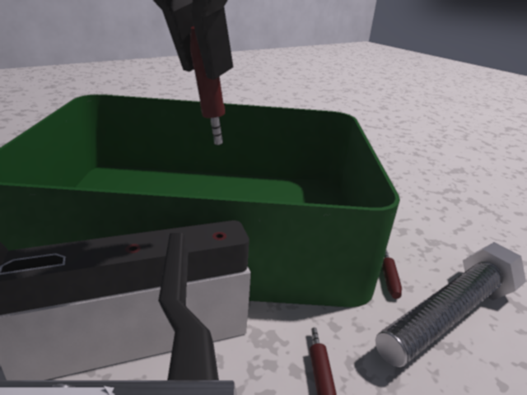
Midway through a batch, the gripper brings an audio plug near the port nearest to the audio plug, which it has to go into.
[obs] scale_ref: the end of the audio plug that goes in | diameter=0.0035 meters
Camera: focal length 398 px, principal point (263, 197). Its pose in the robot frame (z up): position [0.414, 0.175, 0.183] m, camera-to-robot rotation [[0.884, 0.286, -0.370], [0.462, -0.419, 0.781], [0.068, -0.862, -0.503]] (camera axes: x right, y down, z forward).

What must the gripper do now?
Tilt the audio plug's top 9 degrees right and 4 degrees to the far side, pivoting on its bottom. Move the audio plug 1.0 mm right. Then slide it straight in.
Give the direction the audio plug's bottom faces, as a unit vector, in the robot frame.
[0.10, 0.14, -0.99]
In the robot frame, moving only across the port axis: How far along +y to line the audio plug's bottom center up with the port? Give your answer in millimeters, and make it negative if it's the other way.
0.5
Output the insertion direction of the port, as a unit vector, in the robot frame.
[0.00, 0.00, -1.00]
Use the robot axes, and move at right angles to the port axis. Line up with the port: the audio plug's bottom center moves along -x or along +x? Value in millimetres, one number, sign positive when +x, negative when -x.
0.9
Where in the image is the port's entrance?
(219, 236)
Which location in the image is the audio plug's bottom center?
(218, 143)
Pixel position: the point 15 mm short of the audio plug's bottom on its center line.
(213, 111)
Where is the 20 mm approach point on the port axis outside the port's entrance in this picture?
(220, 201)
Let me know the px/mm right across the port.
2.0
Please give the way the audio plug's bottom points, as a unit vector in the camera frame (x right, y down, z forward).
[0.08, 0.82, 0.57]
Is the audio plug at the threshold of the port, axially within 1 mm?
no
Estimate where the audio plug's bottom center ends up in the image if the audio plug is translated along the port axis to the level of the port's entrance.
(217, 236)
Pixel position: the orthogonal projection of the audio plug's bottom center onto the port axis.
(221, 143)
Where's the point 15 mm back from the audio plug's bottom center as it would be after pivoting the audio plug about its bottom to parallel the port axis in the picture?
(219, 110)
